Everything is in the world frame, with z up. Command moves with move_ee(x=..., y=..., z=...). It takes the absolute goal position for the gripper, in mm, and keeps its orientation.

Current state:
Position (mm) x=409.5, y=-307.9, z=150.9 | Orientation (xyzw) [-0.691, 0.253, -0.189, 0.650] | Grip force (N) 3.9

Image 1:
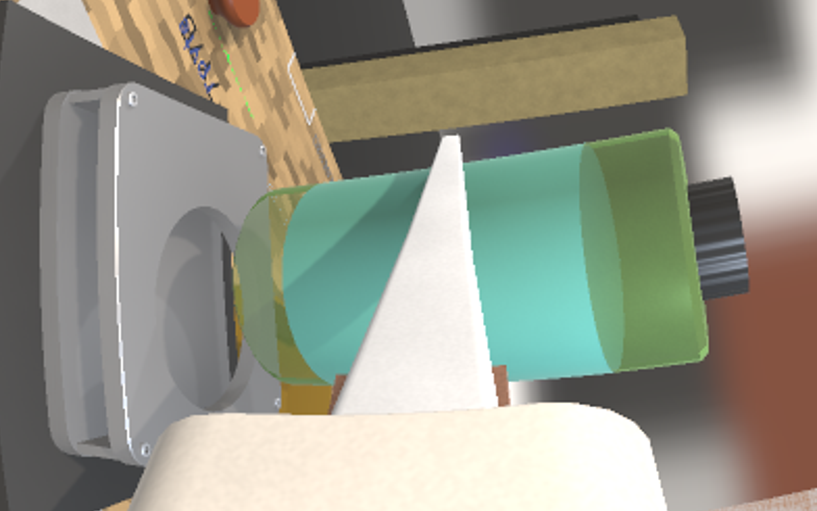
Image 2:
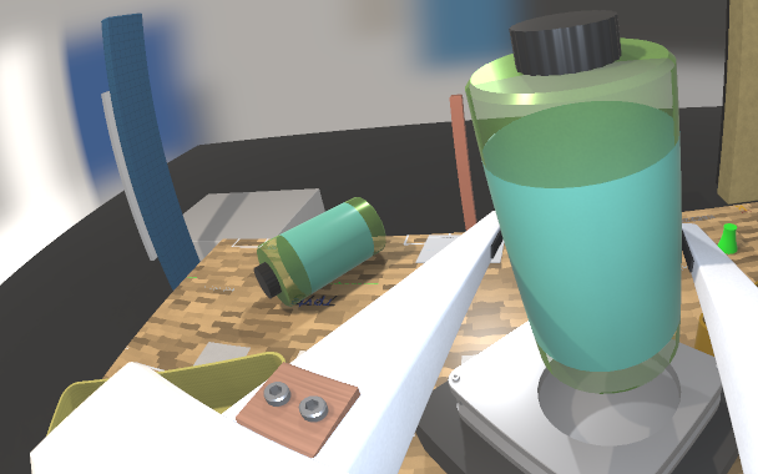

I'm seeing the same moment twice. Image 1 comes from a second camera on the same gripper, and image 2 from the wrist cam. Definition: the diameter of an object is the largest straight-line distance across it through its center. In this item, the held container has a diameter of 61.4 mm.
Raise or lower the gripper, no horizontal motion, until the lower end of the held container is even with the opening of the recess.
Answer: move_ee(x=409.5, y=-307.9, z=128.1)
